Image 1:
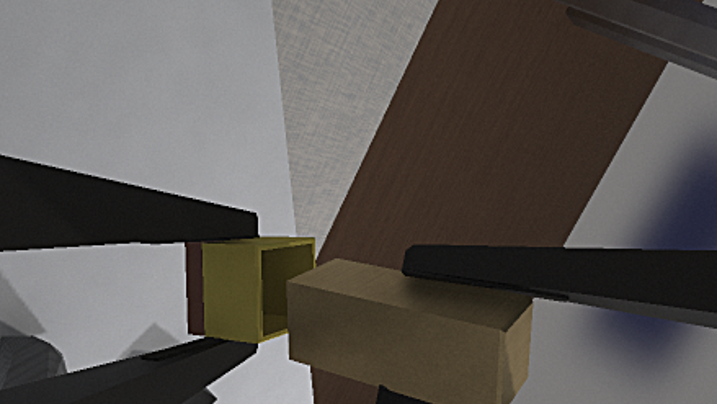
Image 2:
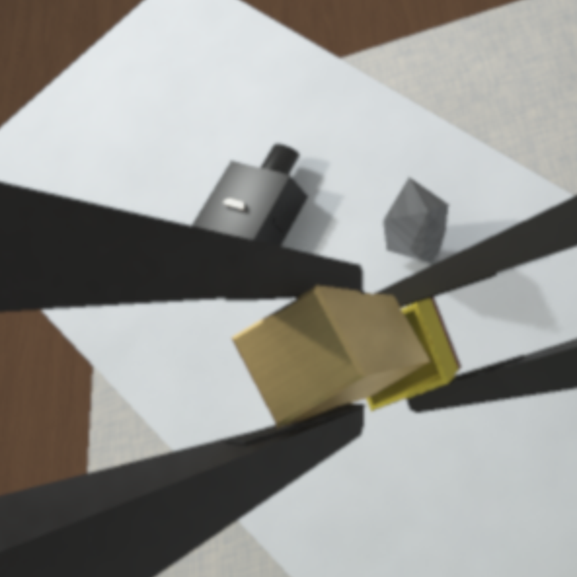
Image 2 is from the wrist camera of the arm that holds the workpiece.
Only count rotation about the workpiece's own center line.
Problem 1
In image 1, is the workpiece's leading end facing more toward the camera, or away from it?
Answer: Away
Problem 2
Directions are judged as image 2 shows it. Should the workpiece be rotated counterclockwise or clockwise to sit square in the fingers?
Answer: Clockwise
